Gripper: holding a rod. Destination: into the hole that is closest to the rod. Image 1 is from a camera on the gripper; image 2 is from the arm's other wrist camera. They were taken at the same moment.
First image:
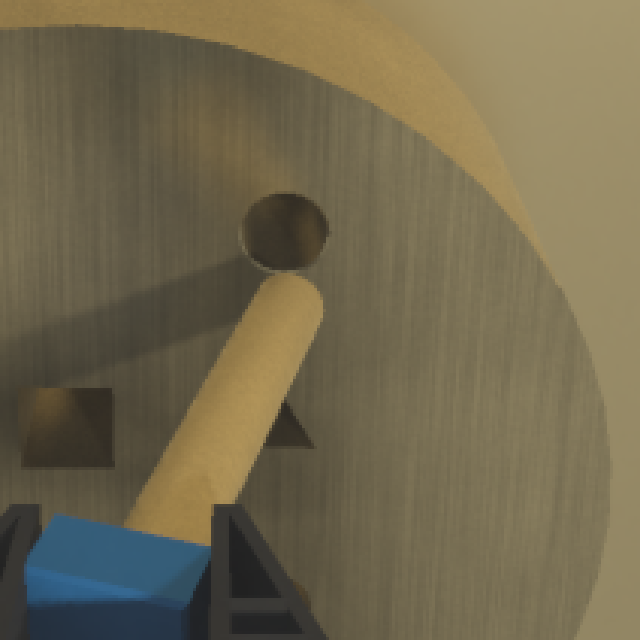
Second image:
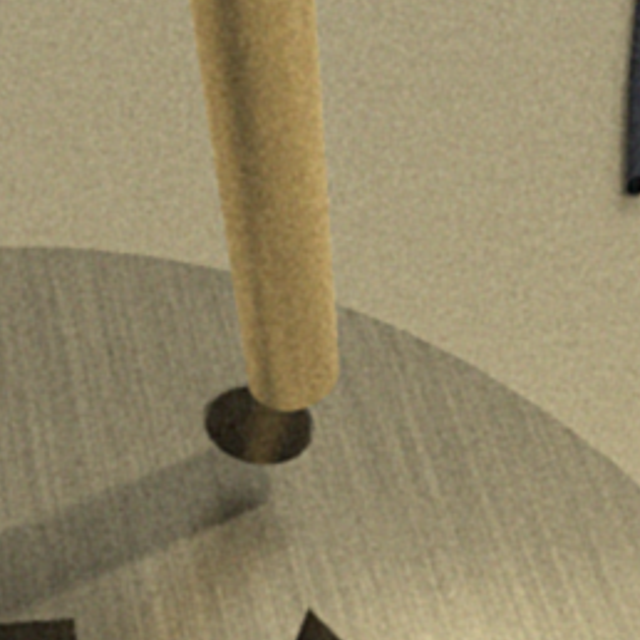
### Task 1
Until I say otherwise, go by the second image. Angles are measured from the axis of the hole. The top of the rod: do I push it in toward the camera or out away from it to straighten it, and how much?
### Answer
Out away from the camera, 8.8 degrees

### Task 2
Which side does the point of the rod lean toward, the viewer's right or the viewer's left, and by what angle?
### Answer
The viewer's right, 15.3°

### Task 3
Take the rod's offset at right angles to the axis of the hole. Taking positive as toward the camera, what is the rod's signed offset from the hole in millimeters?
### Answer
+3.9 mm

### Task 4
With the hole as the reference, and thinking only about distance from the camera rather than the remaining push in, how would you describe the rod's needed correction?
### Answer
Further from the camera

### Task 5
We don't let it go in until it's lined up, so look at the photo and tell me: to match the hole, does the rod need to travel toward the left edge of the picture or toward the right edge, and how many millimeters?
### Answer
Toward the left edge, 2.1 mm

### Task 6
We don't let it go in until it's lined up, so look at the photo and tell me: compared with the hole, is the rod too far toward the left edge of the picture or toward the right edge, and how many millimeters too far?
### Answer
Toward the right edge, 2.1 mm
